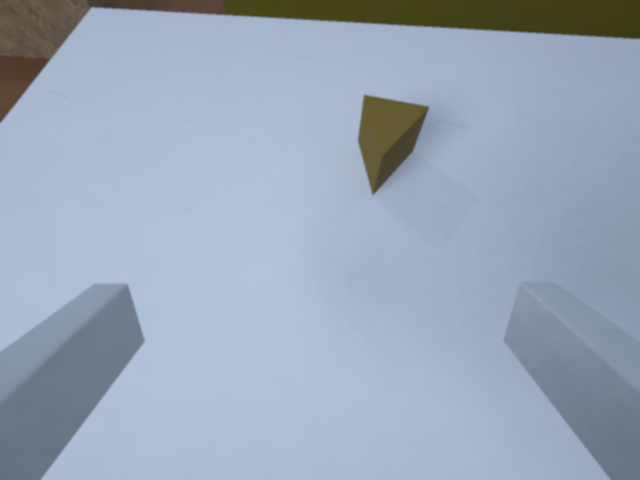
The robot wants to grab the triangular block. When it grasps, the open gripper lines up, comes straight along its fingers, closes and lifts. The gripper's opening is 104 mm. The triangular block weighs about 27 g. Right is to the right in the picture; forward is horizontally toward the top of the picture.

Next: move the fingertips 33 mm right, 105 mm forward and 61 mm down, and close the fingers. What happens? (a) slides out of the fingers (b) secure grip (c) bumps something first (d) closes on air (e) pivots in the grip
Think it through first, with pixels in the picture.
Open fingertips: [290, 163] and [463, 162]
Their height above the table: 15 mm
Way in: clear.
The fingers overlap it by 24 mm from their tips.
Width at the pads: 17 mm
Once gripped, the pads press on it about 25° from head-on.
Weight: about 27 g
Center of mass: [386, 141]
The pads can hold that.
Answer: b

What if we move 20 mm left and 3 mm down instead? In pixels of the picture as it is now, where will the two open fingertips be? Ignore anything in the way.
[72, 316] and [435, 315]

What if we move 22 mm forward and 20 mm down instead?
[180, 267] and [463, 266]
